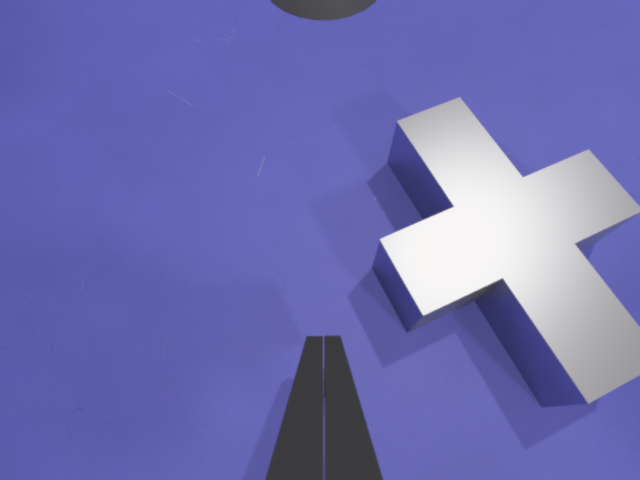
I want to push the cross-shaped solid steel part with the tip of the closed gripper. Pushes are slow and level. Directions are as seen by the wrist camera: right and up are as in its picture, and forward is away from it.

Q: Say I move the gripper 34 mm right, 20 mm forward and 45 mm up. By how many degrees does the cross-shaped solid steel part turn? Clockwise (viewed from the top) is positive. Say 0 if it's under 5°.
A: 37

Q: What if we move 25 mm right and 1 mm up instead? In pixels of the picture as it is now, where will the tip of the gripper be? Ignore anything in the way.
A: (430, 350)
